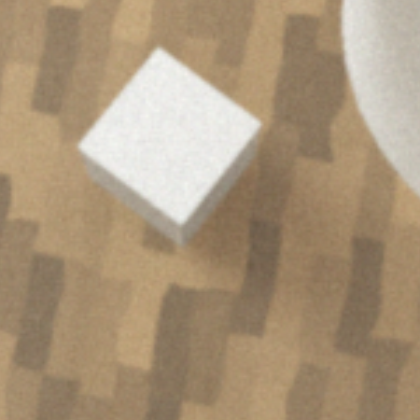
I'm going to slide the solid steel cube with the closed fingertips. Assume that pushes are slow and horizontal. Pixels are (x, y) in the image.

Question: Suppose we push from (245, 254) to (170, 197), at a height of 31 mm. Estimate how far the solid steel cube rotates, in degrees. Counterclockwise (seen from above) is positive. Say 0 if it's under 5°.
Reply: -16
